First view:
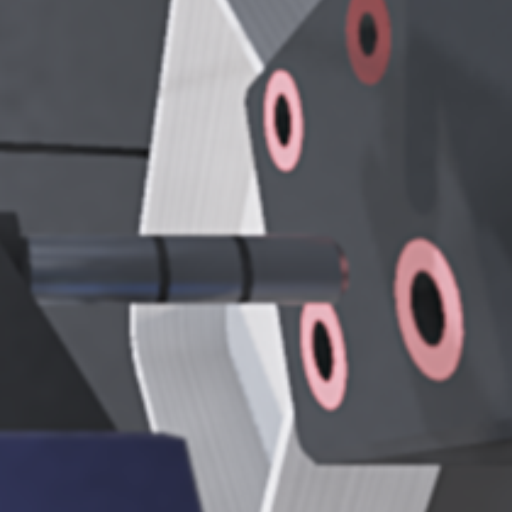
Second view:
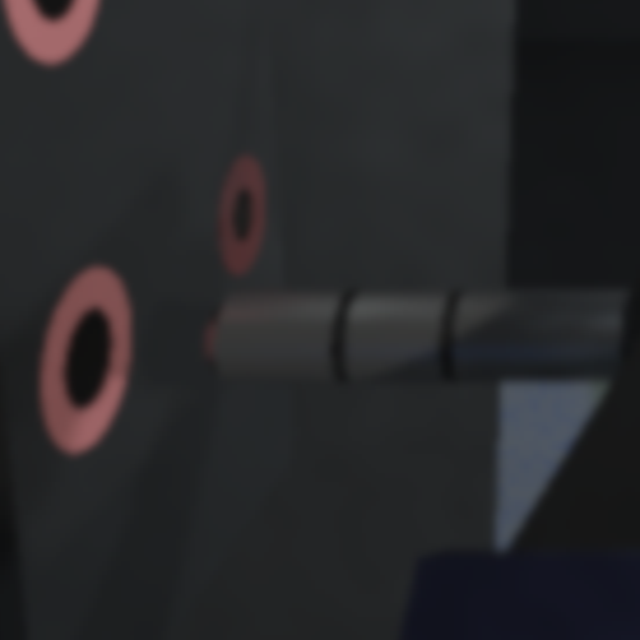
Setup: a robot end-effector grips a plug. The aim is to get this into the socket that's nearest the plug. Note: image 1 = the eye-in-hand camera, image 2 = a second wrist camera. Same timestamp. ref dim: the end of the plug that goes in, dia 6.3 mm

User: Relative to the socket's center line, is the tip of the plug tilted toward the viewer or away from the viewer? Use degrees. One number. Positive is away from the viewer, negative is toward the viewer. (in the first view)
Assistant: 0
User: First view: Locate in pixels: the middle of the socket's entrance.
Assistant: (427, 308)
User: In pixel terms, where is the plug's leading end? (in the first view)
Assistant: (338, 269)
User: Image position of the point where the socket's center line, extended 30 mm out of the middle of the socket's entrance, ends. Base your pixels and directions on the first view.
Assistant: (101, 308)
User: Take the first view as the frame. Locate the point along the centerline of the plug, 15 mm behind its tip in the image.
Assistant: (177, 269)
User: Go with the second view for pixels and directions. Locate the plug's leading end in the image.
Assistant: (218, 336)
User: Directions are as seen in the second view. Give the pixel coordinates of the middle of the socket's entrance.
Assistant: (88, 358)
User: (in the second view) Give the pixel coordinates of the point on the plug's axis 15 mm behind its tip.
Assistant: (429, 336)
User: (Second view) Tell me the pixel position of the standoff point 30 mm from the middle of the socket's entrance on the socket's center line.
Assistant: (523, 358)
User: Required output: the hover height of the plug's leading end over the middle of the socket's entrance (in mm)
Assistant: 7.6
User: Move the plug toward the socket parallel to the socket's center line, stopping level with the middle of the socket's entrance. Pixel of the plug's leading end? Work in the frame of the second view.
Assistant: (112, 336)
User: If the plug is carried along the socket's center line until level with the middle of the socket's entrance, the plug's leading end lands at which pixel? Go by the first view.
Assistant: (419, 269)
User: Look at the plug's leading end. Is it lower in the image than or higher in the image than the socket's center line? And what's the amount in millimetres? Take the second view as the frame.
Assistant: 1.4 mm higher
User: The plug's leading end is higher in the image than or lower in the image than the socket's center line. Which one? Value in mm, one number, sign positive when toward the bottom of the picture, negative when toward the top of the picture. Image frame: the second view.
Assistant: -1.4
